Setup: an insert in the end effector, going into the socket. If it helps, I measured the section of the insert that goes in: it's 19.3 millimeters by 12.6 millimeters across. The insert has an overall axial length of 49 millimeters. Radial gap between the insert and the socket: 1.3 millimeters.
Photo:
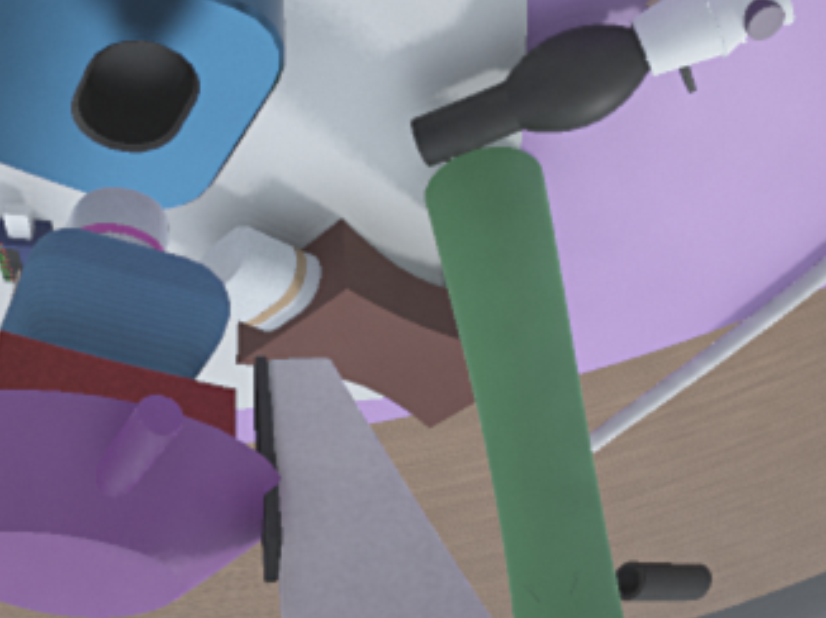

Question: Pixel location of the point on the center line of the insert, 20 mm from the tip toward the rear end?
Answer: (94, 356)
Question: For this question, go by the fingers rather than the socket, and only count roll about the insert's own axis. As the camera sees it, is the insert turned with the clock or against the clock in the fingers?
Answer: with
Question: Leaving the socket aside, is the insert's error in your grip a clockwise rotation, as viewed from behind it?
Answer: Yes
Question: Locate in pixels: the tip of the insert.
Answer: (113, 233)
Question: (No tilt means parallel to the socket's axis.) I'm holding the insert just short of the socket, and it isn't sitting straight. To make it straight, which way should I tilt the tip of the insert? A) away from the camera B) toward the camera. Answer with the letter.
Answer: B
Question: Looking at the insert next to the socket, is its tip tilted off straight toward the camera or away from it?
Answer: Its tip is tilted off away from the camera.
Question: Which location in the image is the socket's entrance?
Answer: (134, 99)
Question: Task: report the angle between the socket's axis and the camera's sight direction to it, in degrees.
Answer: 43 degrees
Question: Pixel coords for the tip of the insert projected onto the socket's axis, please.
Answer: (112, 224)
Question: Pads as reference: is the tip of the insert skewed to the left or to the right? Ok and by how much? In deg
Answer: Right, 3 degrees
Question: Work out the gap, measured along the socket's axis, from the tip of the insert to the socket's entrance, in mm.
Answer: 24.5 mm
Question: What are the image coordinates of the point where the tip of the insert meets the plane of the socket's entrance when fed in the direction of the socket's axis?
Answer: (134, 108)
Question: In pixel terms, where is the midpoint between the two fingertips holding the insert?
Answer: (83, 384)
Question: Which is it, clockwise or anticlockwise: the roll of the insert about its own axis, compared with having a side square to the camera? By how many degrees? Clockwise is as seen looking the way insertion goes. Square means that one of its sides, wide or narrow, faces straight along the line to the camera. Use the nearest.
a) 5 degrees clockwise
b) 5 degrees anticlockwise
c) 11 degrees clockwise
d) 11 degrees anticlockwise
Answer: c
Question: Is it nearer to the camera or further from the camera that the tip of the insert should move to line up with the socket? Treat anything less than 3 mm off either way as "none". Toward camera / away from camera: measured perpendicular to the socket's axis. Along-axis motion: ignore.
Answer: none
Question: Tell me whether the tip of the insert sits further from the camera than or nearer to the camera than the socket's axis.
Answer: Further
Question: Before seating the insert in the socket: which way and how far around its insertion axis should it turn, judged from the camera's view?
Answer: clockwise 3°
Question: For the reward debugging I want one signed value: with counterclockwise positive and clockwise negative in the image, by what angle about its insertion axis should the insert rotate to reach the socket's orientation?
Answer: -3°
